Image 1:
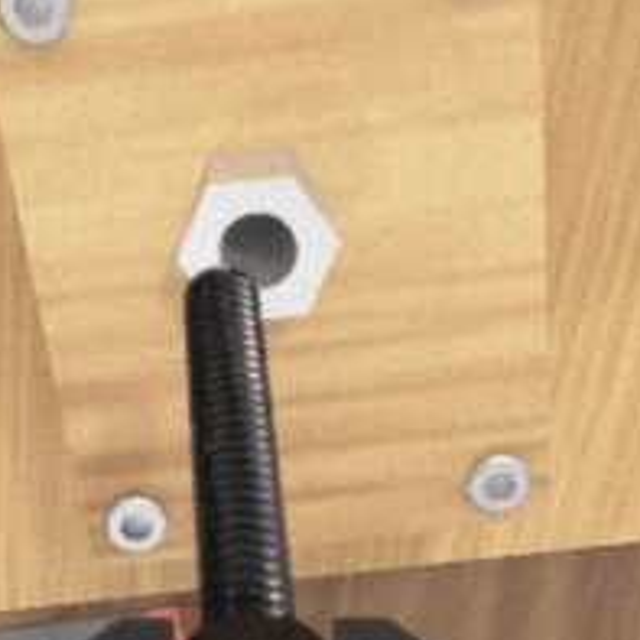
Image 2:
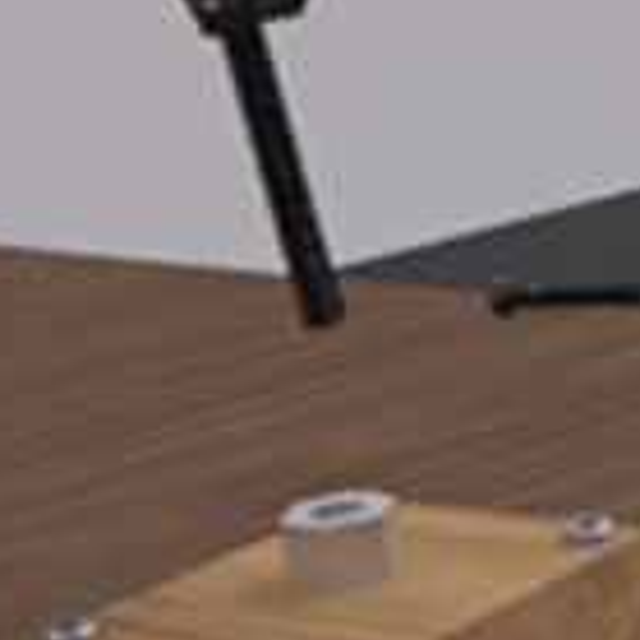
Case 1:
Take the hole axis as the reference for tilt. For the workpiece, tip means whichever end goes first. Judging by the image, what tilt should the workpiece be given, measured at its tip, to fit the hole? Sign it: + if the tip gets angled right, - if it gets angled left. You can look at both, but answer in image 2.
-8°
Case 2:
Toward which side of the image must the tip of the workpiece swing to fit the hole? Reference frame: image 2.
Left
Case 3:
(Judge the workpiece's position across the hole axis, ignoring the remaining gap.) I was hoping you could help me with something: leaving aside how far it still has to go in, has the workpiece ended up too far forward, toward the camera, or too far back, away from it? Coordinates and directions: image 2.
back
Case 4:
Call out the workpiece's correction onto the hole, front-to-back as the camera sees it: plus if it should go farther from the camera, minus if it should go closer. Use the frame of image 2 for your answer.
-5.0 mm
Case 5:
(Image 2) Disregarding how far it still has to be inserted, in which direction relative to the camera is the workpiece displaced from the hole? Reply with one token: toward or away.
away
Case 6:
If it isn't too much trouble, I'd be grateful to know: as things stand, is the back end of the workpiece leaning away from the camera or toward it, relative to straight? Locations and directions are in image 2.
Toward
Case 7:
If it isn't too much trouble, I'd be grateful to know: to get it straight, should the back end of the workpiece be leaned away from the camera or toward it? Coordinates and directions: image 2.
Away
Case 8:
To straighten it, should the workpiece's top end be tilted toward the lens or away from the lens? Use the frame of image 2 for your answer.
Away from the lens, 10 degrees.
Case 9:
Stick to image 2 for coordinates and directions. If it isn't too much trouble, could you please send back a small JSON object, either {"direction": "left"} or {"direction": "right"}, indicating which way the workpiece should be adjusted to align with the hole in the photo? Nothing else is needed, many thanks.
{"direction": "left"}
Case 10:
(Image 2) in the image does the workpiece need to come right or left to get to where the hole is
left
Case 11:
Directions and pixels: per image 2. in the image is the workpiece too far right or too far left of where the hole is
too far right
